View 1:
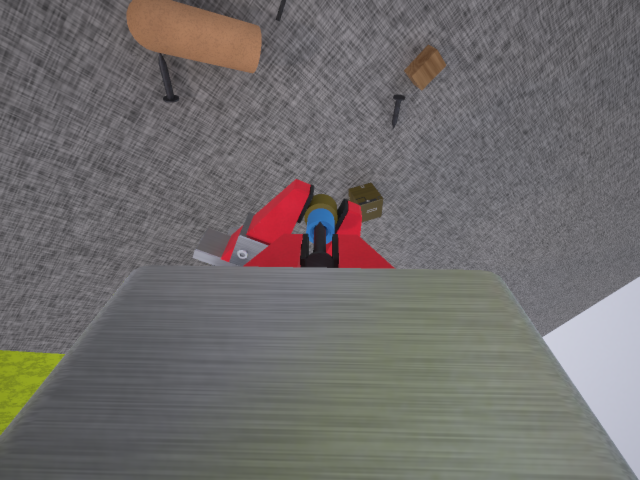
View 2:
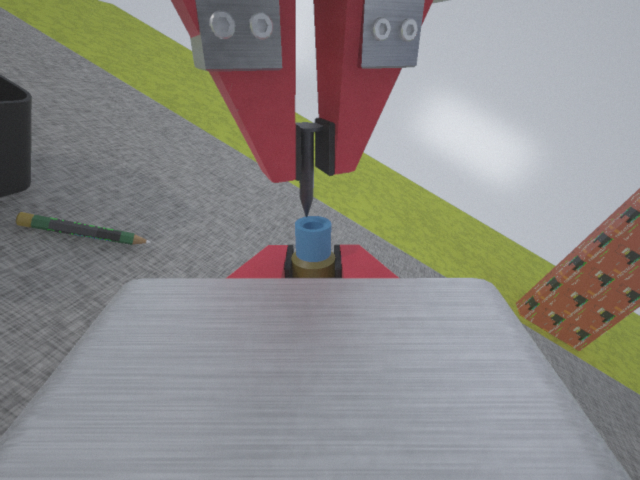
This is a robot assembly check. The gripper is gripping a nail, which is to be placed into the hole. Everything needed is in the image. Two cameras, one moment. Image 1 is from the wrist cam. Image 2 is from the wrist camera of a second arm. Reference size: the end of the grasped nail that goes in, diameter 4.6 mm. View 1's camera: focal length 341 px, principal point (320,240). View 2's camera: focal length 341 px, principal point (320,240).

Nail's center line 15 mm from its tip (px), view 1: (319,242)
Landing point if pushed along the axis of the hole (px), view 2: (306,217)
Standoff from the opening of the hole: 0.1 mm

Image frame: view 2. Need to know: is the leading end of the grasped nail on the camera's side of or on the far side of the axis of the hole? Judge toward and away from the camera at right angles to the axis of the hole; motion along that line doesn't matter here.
Far side

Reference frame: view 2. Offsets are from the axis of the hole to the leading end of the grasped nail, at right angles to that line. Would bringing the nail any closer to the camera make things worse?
No

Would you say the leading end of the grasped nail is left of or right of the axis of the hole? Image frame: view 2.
Left

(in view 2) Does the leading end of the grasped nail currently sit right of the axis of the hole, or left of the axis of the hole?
Left
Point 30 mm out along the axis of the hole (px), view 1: (318,279)
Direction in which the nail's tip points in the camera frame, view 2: [-0.02, 0.88, 0.47]

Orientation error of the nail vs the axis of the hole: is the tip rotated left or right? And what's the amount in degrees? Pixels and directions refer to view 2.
1.0° left
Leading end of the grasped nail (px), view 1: (320,222)
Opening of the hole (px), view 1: (320,233)
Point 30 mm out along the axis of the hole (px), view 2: (311,125)
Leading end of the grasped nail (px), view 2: (306,216)
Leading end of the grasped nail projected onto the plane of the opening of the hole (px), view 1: (320,222)
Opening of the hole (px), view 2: (313,223)
